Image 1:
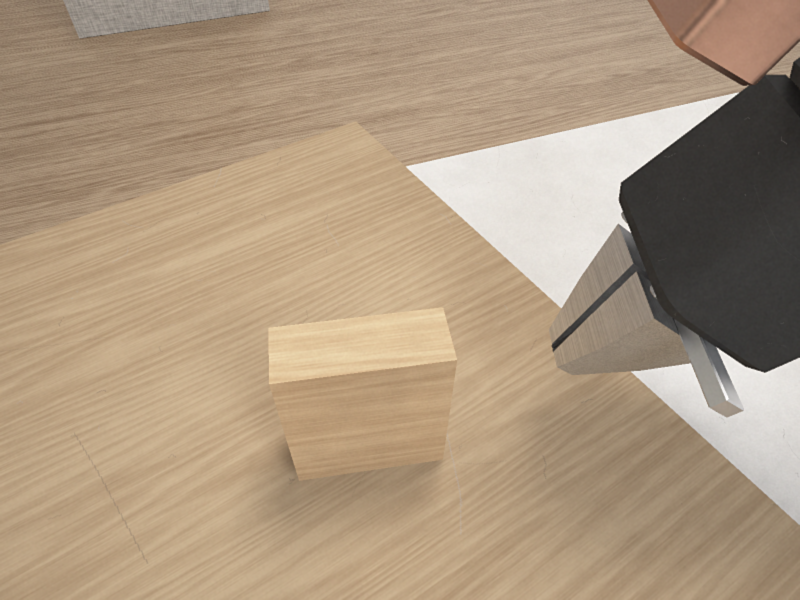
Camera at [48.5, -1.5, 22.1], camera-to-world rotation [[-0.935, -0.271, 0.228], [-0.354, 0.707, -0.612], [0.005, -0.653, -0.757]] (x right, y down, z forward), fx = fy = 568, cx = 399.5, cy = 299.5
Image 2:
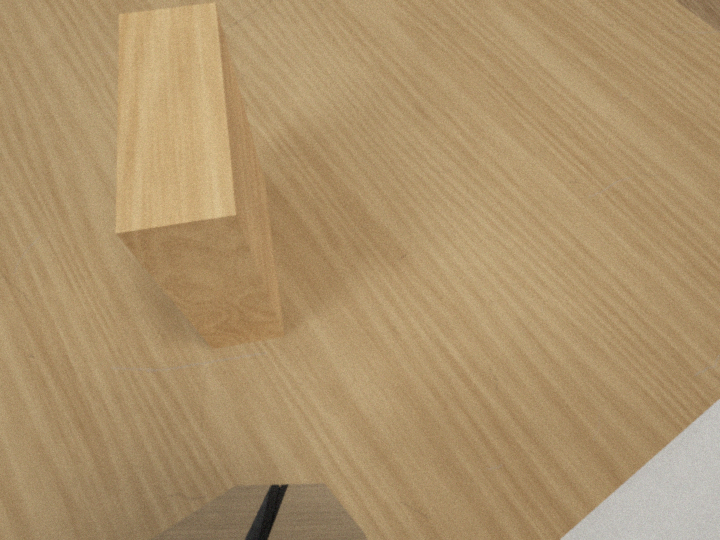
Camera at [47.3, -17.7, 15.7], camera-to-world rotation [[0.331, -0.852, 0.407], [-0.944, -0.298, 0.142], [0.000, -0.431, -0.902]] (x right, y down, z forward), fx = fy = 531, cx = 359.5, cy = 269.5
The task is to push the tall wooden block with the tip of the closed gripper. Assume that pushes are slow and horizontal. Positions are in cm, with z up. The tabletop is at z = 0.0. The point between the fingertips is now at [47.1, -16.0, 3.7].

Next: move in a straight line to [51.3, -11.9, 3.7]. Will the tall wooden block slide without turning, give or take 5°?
No.
